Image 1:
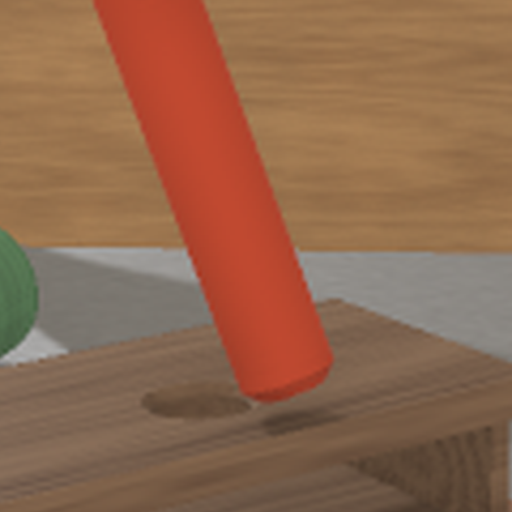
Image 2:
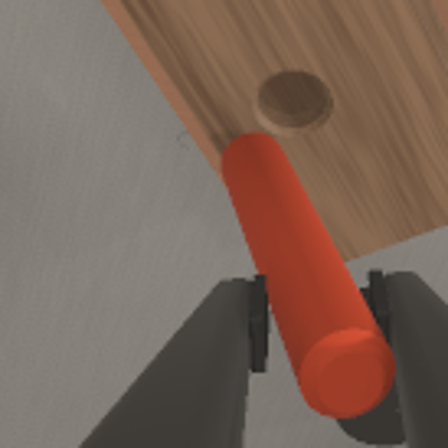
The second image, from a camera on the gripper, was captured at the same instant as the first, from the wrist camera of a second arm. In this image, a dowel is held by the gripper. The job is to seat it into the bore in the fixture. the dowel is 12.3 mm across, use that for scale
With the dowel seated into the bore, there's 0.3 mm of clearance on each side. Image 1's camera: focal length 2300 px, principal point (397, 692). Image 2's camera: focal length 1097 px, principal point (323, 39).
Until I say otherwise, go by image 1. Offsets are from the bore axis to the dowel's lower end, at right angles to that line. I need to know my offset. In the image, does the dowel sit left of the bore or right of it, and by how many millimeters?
Right of it, 11.6 mm
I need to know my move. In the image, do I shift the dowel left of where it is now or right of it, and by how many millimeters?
Left of it, 11.6 mm
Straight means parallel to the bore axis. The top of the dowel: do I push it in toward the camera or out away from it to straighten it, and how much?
In toward the camera, 9.0 degrees
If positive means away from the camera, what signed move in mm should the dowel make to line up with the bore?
+6.5 mm
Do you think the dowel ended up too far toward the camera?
Yes
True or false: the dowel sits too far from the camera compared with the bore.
False
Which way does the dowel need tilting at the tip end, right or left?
Left
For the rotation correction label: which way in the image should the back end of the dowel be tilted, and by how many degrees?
Right, 18.3°
